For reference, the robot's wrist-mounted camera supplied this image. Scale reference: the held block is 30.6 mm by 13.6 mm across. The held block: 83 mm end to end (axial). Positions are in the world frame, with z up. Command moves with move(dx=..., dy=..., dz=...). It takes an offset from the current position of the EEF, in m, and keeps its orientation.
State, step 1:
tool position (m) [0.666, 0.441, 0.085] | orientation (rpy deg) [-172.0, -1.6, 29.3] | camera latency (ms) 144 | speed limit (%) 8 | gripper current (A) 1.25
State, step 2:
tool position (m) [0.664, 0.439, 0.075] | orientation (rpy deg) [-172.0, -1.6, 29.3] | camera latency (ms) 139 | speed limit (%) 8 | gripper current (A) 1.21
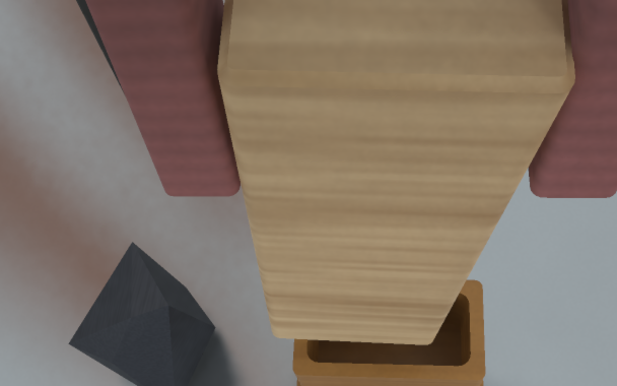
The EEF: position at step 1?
[0.666, 0.441, 0.085]
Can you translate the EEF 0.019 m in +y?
move(dx=0.000, dy=0.019, dz=0.000)
